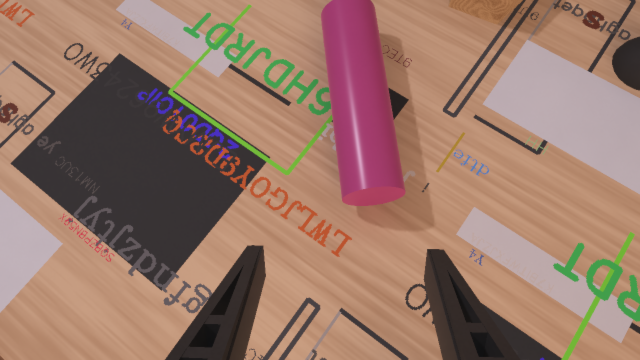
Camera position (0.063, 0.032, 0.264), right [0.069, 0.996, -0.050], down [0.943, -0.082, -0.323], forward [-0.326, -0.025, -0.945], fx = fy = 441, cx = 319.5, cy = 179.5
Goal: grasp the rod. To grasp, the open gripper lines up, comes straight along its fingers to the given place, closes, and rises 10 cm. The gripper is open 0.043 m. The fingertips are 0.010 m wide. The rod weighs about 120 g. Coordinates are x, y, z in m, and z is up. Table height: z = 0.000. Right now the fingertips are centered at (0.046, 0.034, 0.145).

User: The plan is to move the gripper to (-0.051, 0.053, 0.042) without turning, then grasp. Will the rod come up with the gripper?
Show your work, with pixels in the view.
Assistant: Open fingertips: (325, 113) and (402, 113)
Their height above the table: 0.042 m
Way in: clear.
Between the pads: nothing. They close 0.002 m short of it.
Answer: No.

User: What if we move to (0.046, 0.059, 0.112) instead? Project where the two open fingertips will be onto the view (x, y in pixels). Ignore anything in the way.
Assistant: (355, 269) and (484, 272)
